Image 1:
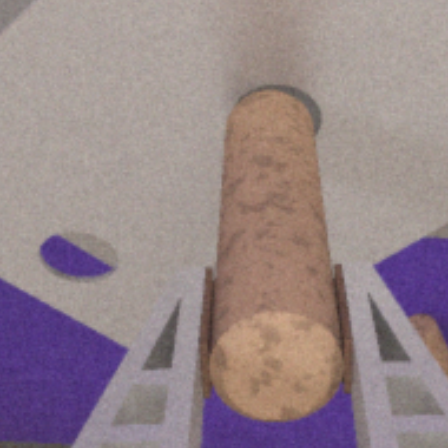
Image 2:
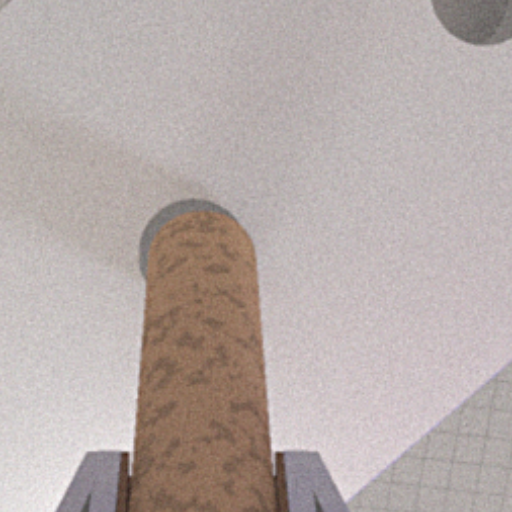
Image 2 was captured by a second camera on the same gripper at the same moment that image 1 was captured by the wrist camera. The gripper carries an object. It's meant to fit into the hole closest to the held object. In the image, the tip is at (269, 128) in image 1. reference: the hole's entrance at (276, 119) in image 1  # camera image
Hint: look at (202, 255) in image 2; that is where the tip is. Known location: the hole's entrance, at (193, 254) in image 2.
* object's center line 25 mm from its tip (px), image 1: (271, 179)
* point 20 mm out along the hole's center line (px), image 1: (276, 187)
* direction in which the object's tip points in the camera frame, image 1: [-0.03, -0.48, 0.88]
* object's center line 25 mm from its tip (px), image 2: (202, 327)
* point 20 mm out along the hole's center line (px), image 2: (196, 268)
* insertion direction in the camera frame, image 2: [-0.03, -0.25, 0.97]
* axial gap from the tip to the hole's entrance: 2.6 mm
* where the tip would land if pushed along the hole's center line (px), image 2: (201, 253)
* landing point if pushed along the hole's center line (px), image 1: (269, 120)
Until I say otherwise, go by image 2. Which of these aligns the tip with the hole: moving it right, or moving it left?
left
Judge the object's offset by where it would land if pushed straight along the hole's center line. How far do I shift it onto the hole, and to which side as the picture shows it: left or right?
1.5 mm to the left
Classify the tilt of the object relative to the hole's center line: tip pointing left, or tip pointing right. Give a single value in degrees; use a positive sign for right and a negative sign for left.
1
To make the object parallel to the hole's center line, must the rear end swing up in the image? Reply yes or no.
yes
